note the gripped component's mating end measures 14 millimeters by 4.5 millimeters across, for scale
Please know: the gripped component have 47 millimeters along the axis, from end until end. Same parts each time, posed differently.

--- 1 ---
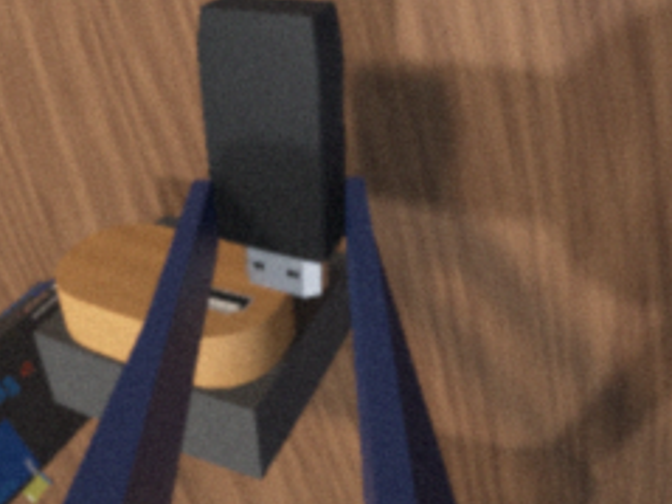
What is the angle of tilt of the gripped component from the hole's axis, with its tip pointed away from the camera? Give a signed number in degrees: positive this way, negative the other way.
0
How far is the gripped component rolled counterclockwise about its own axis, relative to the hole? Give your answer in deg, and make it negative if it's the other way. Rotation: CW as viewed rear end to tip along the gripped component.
-2
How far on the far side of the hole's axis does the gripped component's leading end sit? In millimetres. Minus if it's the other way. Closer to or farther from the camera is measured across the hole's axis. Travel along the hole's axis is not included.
-7
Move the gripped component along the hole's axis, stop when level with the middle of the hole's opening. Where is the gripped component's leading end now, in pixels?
[285, 313]

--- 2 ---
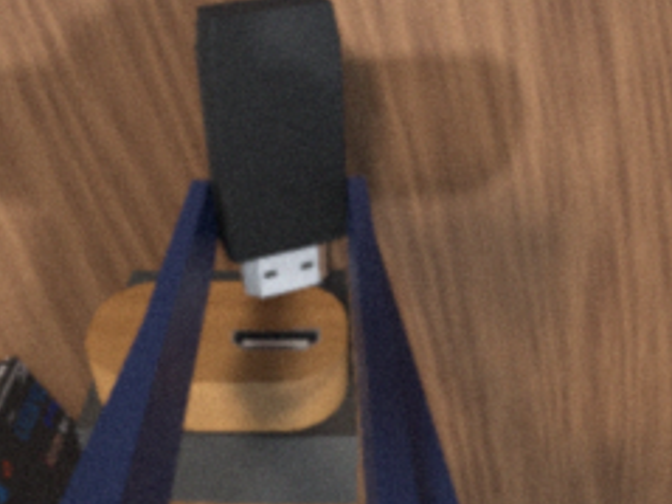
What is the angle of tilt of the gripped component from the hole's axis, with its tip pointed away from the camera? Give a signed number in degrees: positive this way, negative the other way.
0
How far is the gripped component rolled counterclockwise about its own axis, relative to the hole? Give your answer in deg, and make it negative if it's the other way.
+20
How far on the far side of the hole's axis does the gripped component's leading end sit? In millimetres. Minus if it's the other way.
+1
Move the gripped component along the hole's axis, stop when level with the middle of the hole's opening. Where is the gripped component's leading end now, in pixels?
[289, 333]

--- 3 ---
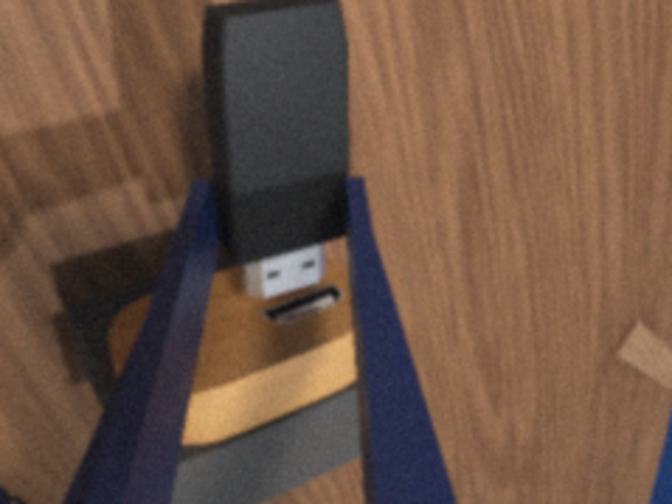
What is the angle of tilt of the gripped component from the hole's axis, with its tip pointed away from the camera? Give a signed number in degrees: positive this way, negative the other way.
0
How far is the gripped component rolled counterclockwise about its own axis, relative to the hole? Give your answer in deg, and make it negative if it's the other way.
-6
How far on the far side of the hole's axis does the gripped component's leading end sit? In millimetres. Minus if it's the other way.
-3
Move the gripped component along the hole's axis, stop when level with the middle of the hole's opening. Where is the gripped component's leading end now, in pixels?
[288, 317]

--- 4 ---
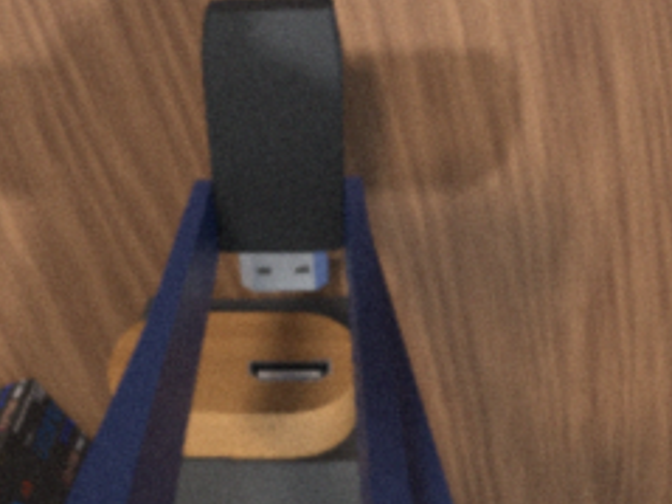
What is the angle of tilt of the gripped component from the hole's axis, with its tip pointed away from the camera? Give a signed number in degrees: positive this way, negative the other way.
0
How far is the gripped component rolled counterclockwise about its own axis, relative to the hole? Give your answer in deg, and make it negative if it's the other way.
0
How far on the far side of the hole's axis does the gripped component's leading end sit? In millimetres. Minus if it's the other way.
0
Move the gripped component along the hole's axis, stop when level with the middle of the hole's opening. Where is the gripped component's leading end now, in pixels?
[289, 370]

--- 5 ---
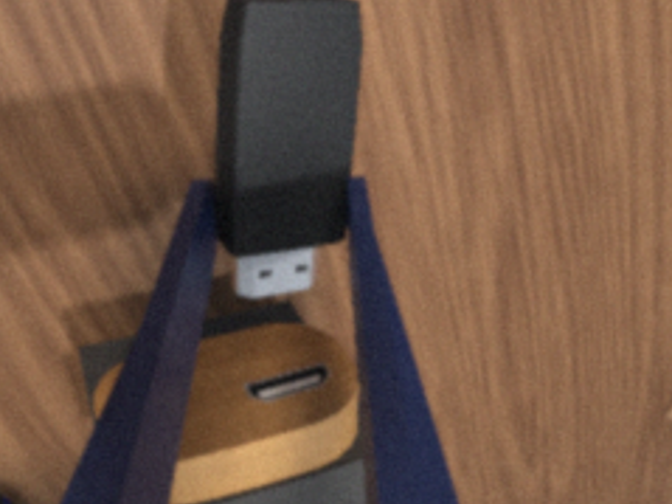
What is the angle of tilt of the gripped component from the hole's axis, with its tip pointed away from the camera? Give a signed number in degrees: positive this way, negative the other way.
-5
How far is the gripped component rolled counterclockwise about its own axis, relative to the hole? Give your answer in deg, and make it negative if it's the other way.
+3
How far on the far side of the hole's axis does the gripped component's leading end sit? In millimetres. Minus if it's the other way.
+3
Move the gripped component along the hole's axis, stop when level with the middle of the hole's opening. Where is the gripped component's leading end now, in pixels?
[282, 371]

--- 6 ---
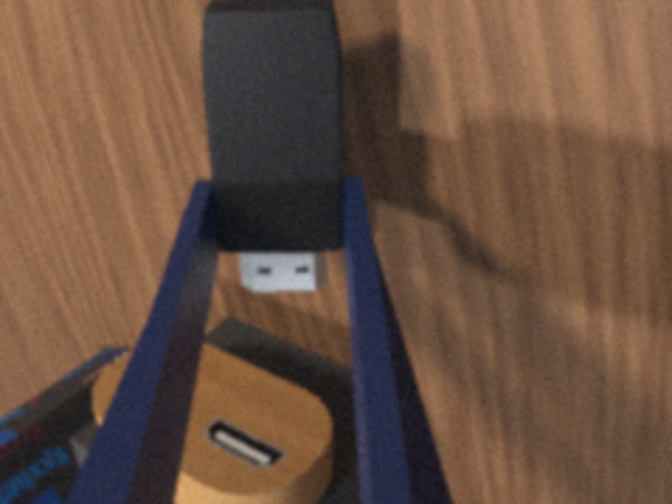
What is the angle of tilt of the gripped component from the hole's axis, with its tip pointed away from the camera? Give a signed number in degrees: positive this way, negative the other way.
0
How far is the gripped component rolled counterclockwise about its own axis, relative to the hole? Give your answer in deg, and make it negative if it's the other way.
+34
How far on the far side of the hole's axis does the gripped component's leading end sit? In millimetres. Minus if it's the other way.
+13
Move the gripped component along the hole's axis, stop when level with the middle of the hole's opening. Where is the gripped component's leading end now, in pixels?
[290, 389]

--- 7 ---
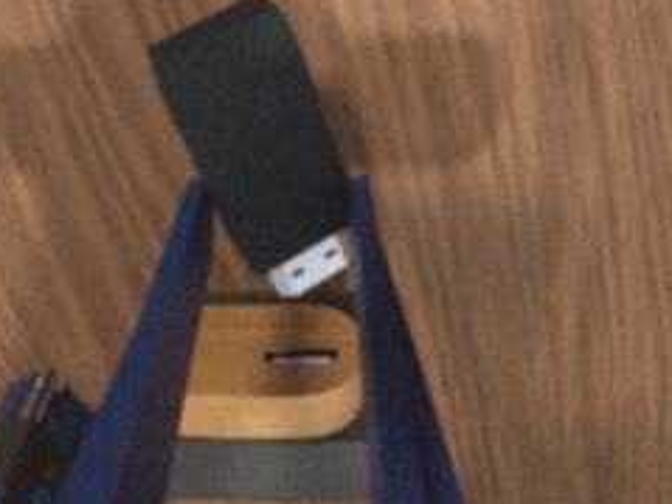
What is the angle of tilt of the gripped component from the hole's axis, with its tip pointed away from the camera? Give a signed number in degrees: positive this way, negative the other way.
+8
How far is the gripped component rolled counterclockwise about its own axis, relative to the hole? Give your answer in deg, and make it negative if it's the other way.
+25
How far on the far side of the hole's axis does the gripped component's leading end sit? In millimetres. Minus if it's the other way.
-8
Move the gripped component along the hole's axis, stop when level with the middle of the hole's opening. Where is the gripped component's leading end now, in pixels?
[319, 384]
